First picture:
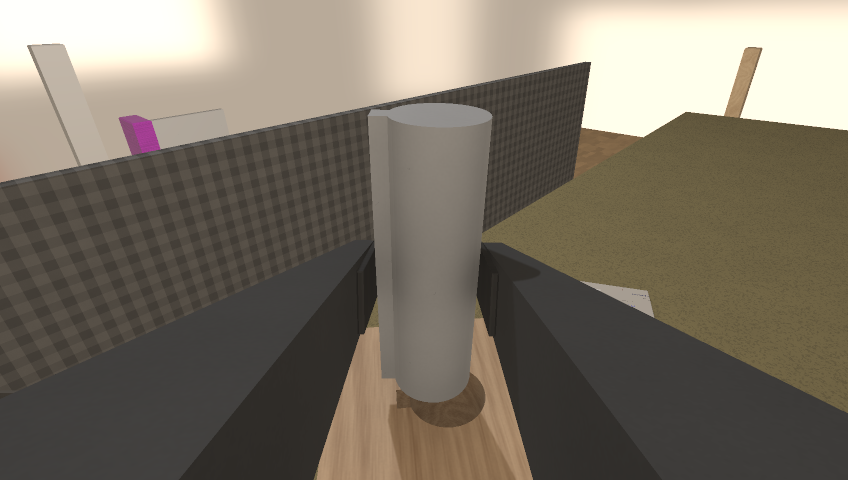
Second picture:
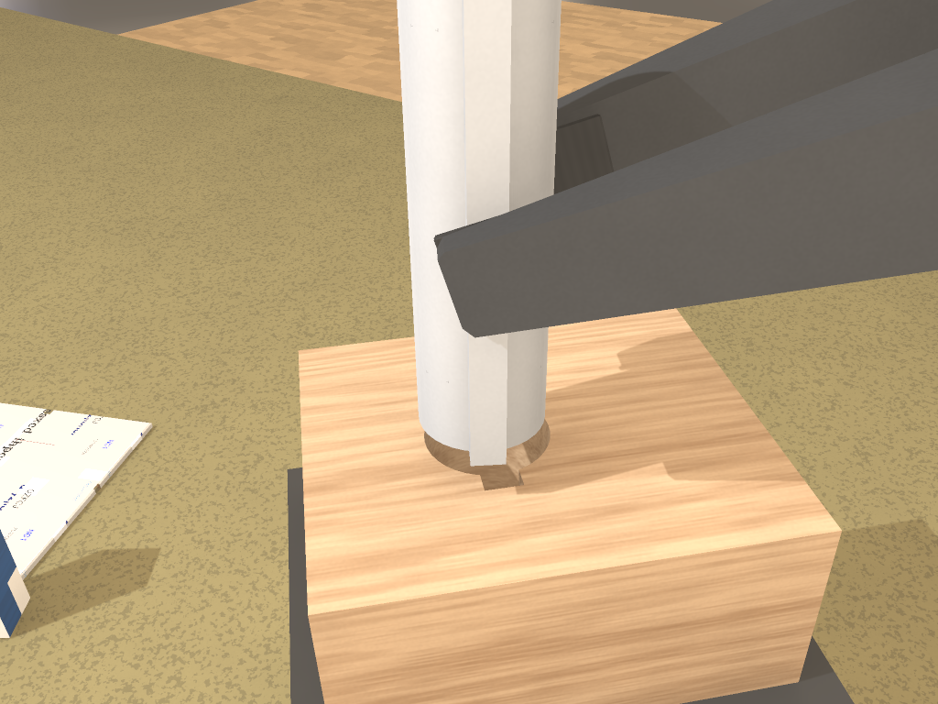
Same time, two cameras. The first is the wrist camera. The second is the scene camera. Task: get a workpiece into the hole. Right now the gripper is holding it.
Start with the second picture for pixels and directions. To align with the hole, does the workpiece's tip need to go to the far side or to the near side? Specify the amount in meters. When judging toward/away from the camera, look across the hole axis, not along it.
far side, 0.005 m
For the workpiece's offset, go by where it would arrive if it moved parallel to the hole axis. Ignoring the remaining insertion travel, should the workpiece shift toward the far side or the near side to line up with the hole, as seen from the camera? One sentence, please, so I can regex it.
It should shift toward the far side.
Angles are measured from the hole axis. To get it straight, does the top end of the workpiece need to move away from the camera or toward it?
Toward
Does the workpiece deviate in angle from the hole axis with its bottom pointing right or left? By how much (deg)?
left, 1 deg
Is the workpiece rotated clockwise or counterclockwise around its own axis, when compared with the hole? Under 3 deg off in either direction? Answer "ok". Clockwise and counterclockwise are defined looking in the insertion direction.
clockwise
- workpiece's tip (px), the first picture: (432,371)
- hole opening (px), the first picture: (446,394)
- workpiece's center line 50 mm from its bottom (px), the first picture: (435,254)
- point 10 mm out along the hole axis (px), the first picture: (446,374)
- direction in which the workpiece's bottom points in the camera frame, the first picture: [-0.02, 0.87, 0.49]
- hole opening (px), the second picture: (487,433)
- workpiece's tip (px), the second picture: (481,412)
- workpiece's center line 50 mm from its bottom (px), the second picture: (480,193)
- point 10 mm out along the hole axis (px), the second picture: (486,397)
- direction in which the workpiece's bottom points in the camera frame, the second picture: [0.01, 0.85, 0.52]
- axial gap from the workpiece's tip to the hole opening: 0.010 m
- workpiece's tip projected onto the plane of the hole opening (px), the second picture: (482,448)
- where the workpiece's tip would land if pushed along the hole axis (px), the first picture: (432,391)
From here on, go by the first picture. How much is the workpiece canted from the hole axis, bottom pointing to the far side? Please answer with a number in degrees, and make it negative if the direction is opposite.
1
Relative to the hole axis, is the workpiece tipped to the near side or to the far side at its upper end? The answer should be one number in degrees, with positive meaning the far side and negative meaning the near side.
-1
